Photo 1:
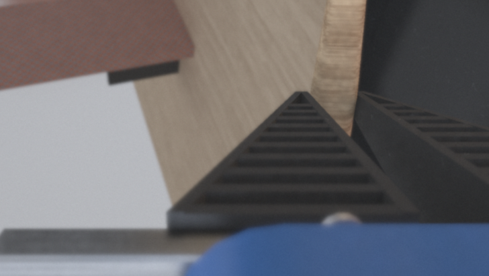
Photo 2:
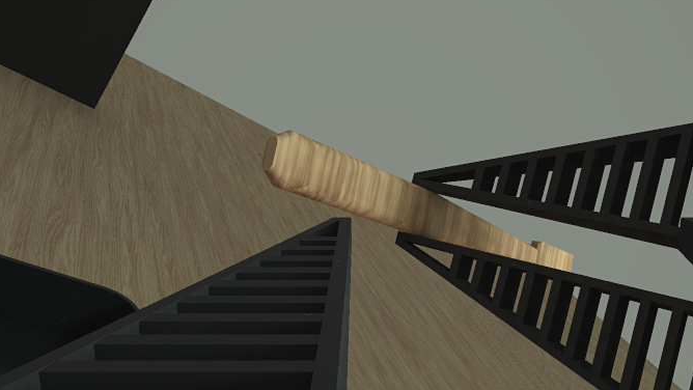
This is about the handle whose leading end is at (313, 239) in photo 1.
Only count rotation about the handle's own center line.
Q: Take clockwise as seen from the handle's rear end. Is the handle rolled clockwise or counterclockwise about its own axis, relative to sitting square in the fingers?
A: clockwise
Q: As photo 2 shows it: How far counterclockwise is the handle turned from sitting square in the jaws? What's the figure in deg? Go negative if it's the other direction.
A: 5
